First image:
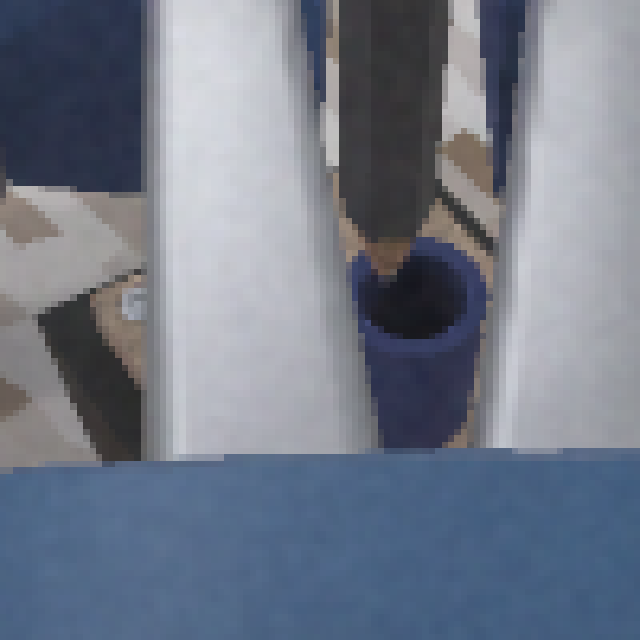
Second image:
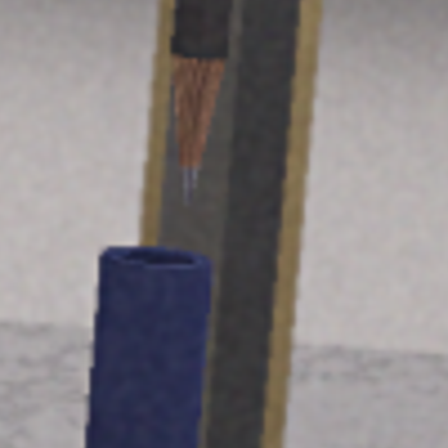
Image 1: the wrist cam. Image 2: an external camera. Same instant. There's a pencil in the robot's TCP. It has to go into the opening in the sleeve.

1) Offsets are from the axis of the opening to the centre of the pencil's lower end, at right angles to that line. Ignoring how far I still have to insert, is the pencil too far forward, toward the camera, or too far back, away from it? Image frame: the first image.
It's too far forward.

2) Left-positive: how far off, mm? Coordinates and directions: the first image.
3 mm

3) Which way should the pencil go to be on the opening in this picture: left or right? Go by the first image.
right
